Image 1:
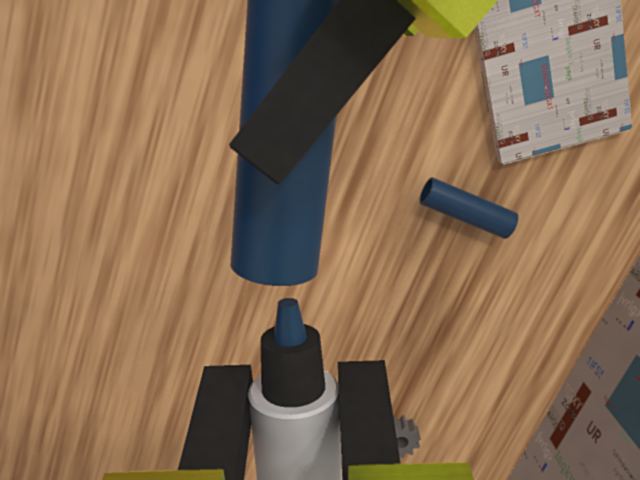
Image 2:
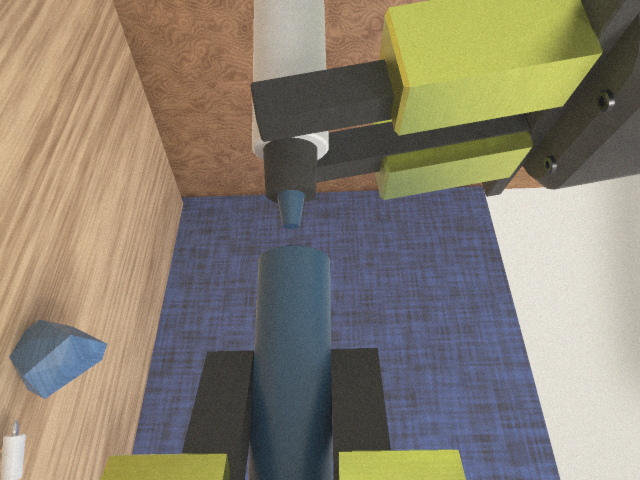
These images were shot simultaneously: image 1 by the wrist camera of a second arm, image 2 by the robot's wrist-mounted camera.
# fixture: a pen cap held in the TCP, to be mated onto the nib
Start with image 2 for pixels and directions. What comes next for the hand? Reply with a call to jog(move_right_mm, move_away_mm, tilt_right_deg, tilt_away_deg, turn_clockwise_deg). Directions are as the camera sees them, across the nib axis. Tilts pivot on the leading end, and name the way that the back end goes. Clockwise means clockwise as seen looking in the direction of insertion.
jog(-0.8, -2.2, 1, 9, 0)
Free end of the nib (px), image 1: (287, 302)
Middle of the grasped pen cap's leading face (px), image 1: (274, 268)
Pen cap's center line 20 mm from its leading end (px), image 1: (283, 170)
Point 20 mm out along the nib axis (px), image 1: (281, 209)
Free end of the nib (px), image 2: (291, 226)
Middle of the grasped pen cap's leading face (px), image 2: (294, 260)
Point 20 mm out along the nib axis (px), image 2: (291, 306)
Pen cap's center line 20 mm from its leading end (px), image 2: (293, 339)
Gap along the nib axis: 0.008 m
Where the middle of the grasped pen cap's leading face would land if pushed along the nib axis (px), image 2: (294, 229)
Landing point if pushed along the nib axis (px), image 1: (277, 304)
